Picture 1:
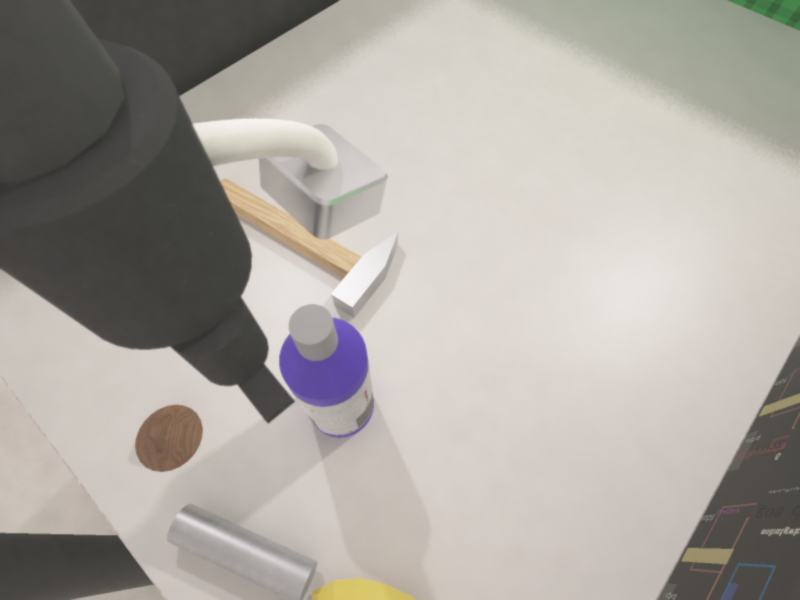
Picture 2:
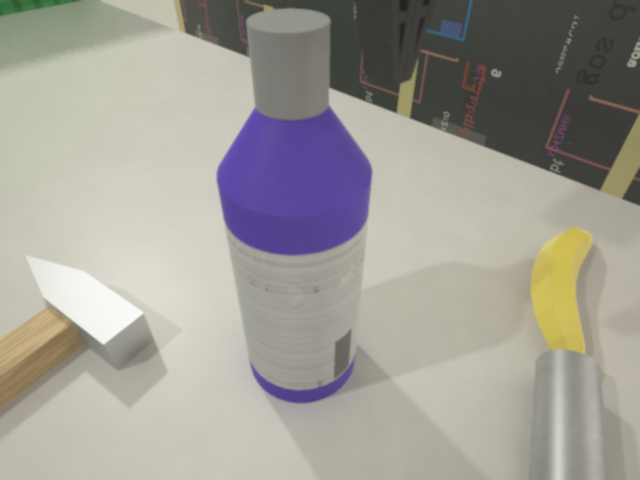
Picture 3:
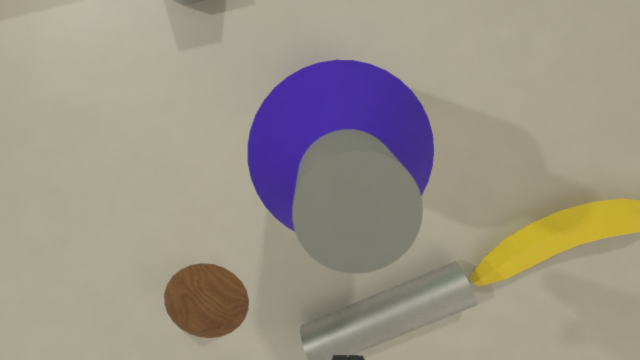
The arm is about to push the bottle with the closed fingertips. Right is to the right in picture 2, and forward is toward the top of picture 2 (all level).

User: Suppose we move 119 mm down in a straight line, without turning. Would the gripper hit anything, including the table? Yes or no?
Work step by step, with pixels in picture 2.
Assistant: Path of the gripper's tip: (388, 77) to (361, 332)
Height above the table: 188 mm to 69 mm
After 92 mm, the body of the gripper hits the bottle at (261, 13).
Answer: Yes
